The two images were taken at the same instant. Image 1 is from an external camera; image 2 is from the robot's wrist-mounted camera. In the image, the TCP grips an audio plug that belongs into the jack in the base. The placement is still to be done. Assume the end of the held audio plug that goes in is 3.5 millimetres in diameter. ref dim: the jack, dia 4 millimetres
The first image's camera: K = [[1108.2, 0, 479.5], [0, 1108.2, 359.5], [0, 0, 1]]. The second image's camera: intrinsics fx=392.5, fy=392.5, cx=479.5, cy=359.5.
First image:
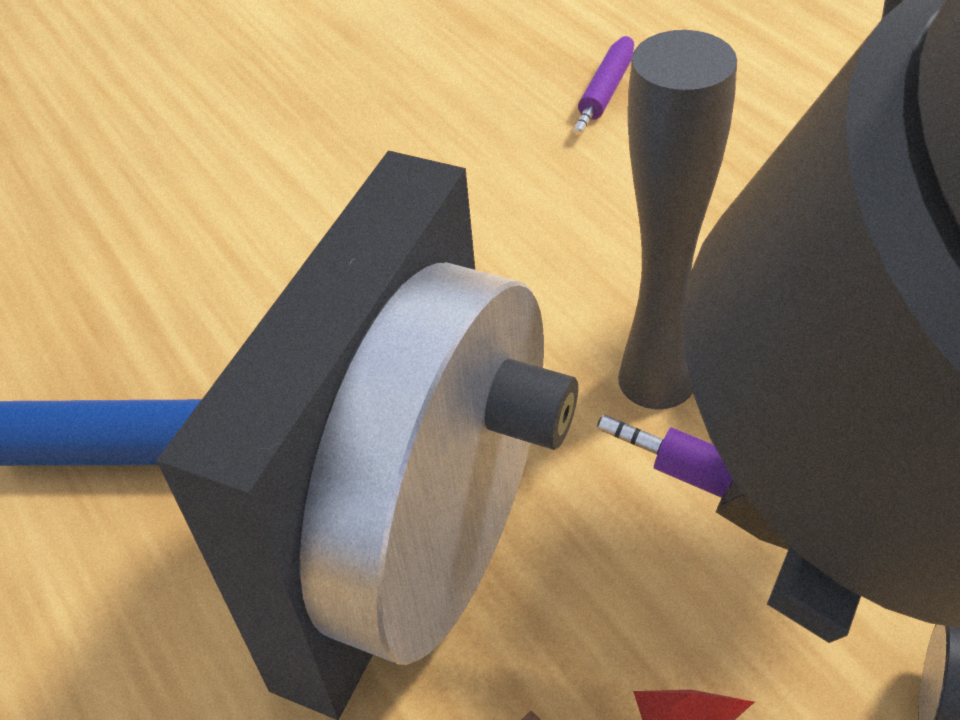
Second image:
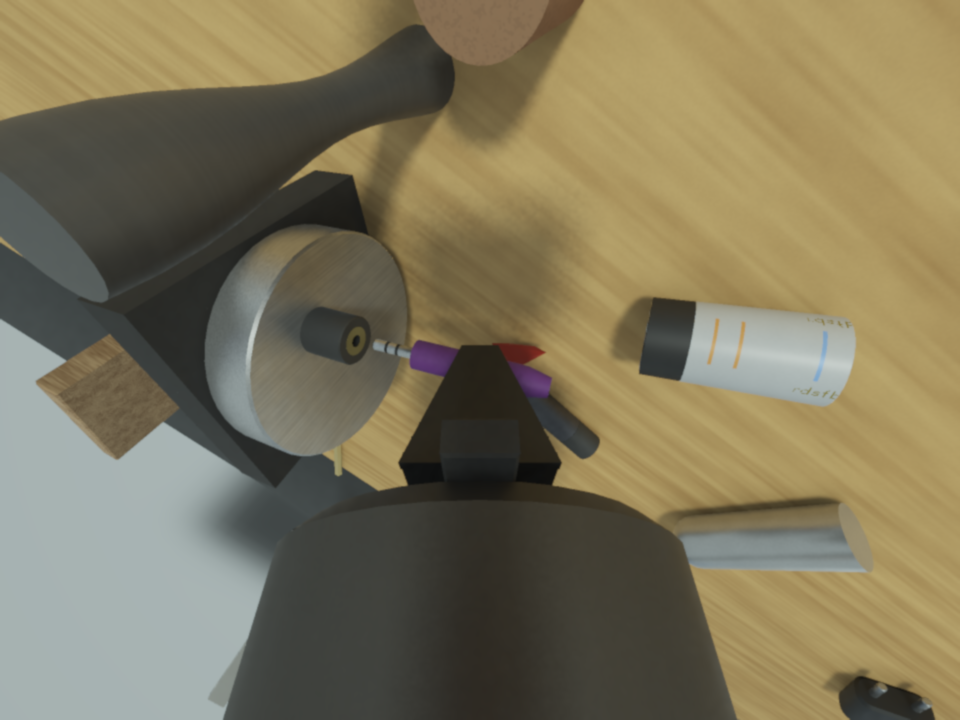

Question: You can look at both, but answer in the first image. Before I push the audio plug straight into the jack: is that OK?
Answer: No. Swing the audio plug's back end 6° up in the image and 2° closer to the camera, pivoting on its tip. Move the audio plug 1 mm down in the image and 1 mm closer to the camera. Then push it straight in.
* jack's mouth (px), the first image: [565, 414]
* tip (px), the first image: [599, 421]
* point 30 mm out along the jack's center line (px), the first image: [706, 455]
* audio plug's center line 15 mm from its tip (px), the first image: [666, 449]
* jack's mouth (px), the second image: [356, 341]
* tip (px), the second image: [374, 343]
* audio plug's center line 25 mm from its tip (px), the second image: [449, 362]
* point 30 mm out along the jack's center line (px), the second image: [440, 365]
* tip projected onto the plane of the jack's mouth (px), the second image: [355, 338]
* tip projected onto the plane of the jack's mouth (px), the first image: [567, 411]

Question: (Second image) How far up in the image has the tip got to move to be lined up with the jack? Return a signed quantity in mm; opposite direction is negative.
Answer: -1

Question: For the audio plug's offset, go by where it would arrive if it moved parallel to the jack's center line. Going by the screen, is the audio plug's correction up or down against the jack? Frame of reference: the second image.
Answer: The correction is down on the screen.
